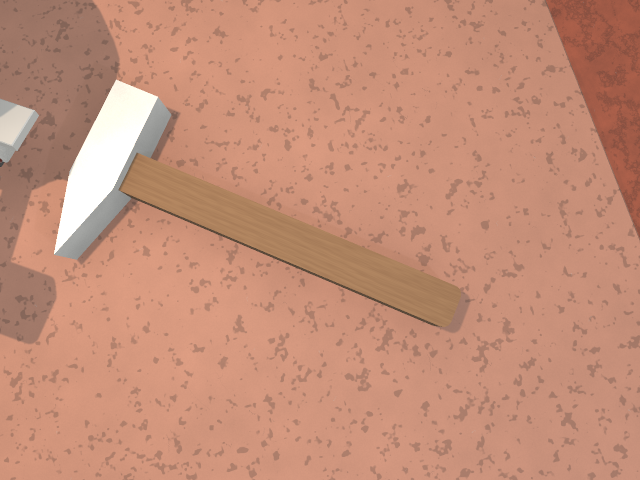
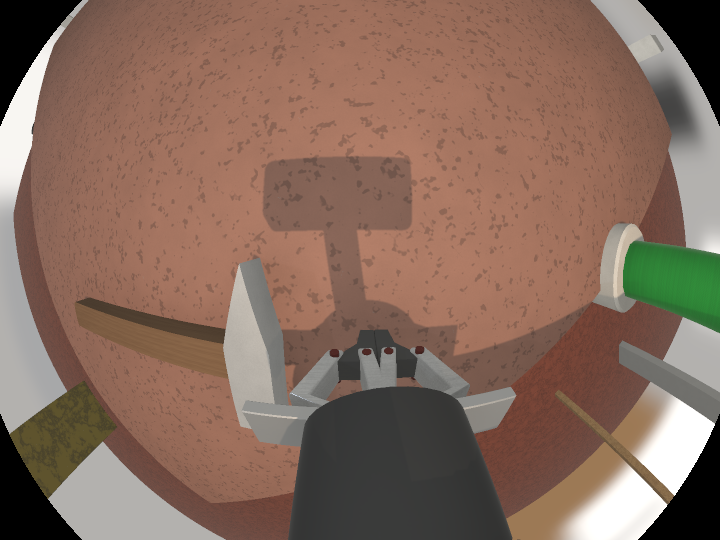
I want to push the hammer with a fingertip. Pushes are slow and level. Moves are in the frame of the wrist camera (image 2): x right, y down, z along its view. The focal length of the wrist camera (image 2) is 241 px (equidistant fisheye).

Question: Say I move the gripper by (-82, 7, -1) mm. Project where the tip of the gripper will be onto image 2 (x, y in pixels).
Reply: (239, 344)

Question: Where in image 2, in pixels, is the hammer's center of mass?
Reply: (238, 362)

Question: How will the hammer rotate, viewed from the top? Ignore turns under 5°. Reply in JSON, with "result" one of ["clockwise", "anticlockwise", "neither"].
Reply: {"result": "anticlockwise"}

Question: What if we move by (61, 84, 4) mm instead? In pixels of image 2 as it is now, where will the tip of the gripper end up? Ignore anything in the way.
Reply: (454, 439)

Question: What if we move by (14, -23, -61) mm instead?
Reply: (430, 322)
